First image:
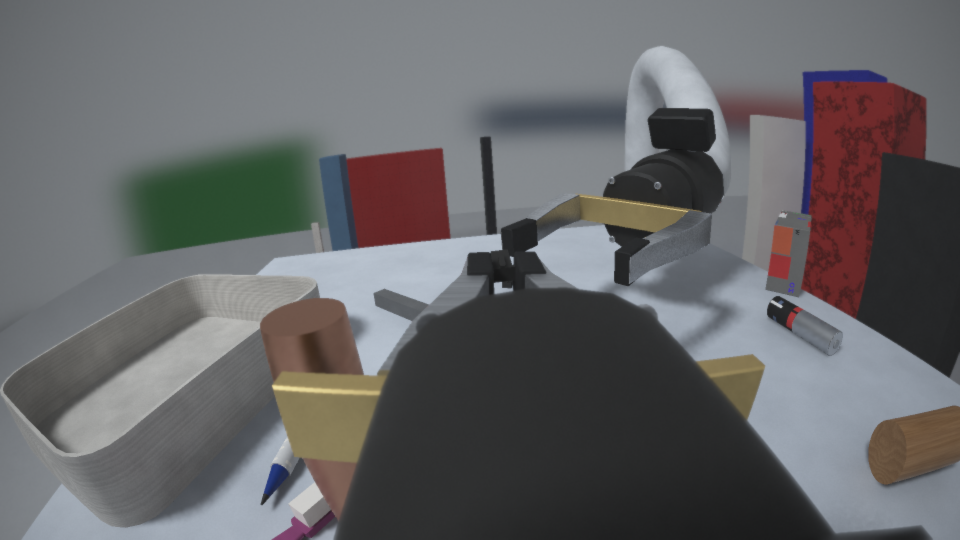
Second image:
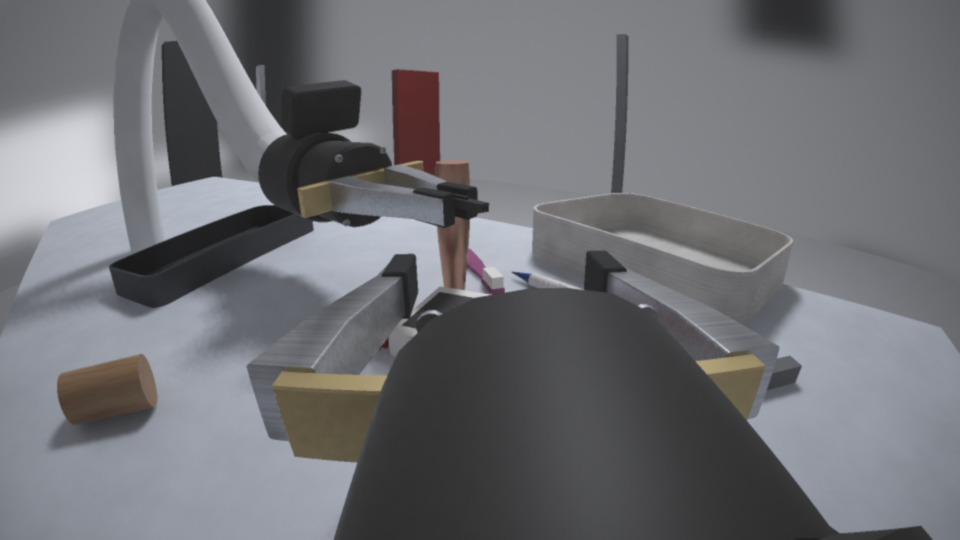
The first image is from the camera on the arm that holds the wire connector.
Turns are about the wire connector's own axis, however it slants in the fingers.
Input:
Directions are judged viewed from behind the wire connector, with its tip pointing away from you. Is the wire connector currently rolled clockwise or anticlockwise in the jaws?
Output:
Anticlockwise
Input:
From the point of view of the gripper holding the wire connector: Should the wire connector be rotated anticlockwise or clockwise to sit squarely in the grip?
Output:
Clockwise
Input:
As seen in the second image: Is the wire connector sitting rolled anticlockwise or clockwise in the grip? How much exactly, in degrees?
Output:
6° clockwise
